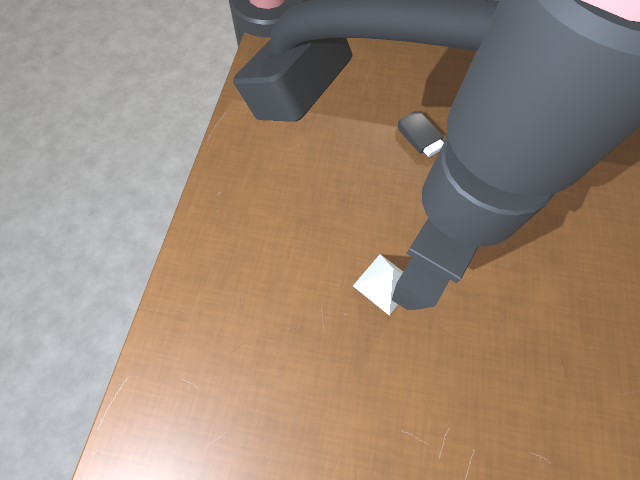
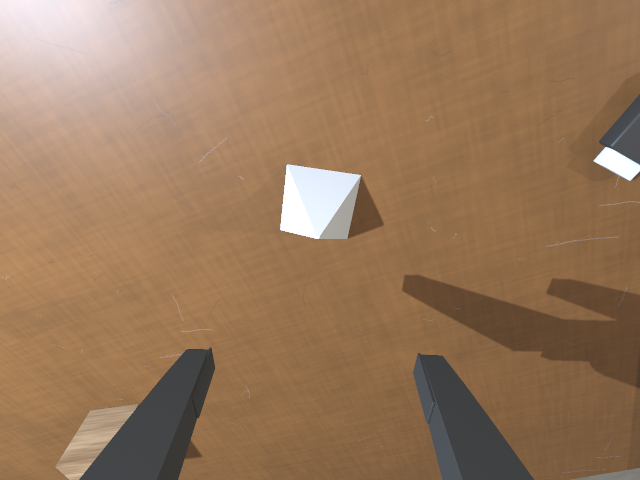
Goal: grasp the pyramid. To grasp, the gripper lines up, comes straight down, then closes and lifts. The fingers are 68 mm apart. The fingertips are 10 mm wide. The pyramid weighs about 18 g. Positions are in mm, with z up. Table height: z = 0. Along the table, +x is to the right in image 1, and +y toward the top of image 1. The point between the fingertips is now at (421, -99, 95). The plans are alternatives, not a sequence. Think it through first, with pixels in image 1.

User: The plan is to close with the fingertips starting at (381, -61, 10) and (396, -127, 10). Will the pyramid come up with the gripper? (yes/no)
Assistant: Open fingertips: (353, 247) and (373, 324)
Their height above the table: 10 mm
Way in: clear.
The fingers overlap it by 7 mm from their tips.
They meet a corner or a slope.
That's too steep for friction to hold.
Answer: no

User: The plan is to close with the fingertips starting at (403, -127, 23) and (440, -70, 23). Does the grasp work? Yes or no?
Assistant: Open fingertips: (384, 320) and (425, 252)
Their height above the table: 23 mm
Way in: clear.
Between the pads: nothing. They close 1 mm to the side of it.
Answer: No
